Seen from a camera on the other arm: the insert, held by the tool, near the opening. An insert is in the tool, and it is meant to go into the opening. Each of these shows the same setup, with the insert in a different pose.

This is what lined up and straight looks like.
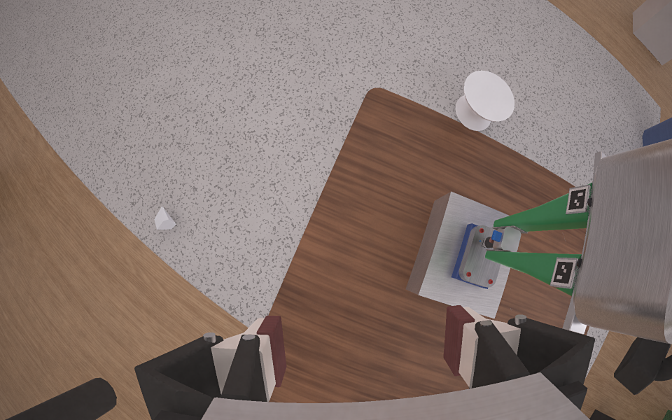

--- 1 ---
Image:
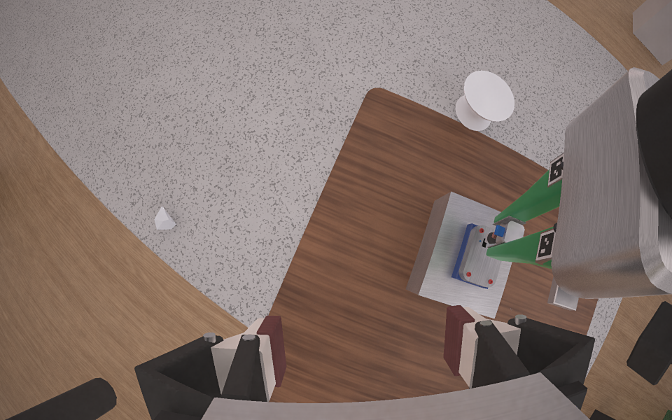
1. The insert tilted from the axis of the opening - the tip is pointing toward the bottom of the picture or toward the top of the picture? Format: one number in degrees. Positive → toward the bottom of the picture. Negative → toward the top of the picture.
0
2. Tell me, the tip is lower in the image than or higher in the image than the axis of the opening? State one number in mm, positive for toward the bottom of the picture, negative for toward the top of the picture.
-3

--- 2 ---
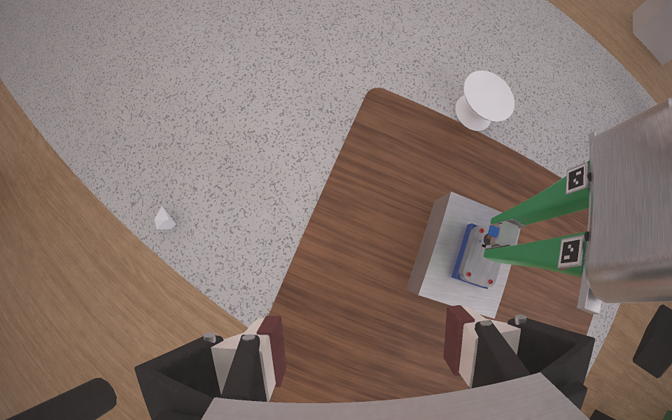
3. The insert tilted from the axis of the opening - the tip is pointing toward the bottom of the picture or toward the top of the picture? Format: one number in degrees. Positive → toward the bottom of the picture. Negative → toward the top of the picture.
2
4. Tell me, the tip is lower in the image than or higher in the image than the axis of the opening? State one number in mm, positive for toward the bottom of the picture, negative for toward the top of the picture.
-2
